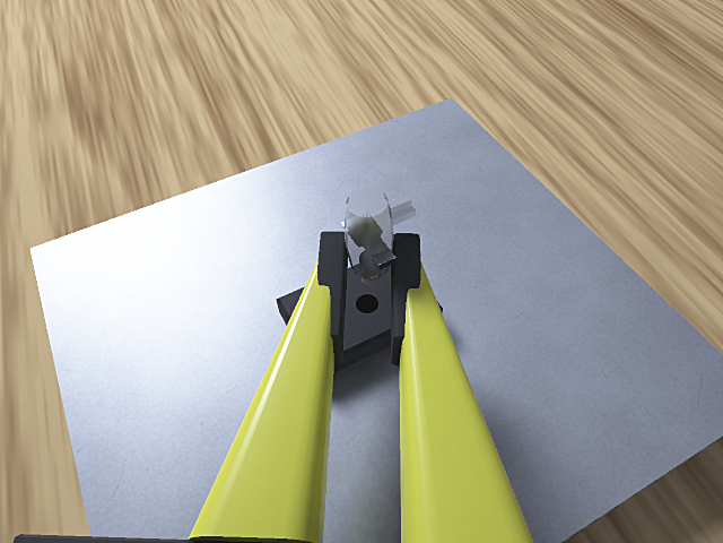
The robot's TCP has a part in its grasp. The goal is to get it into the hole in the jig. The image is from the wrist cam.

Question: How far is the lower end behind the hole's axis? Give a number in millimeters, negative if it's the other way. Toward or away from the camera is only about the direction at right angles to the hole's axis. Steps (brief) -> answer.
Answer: Lower end at (371, 277), hole at (367, 303)
Gap along the axis ≈ 11.4 mm
Pushed straight in, it lands at (371, 302)
Its miss has a component of 1.0 px away from the viewer
Scale that way ≈ 3.06 px/mm
Offset = 1.0 / 3.06 = 0.3 mm
Answer: 0.3
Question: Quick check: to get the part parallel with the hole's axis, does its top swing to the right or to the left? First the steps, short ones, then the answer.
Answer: Lower end at (371, 277)
20 mm back along its center line: (368, 222)
If it were straight, that would be at (370, 225)
The difference has a component of 2.7 px to the left
At about 4.41 px/mm, that's 2.7 / 4.41 = 0.6 mm
Its top leans asin(0.6 / 20) = 2° that way, so its lower end points to the right
Answer: right
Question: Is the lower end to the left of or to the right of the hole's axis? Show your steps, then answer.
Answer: Lower end at (371, 277), hole at (367, 303)
Gap along the axis ≈ 11.4 mm
Pushed straight in, it lands at (371, 302)
Its miss has a component of 4.6 px to the right
Scale that way ≈ 3.68 px/mm
Offset = 4.6 / 3.68 = 1.2 mm
Answer: right
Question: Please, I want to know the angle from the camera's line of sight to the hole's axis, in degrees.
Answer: 34
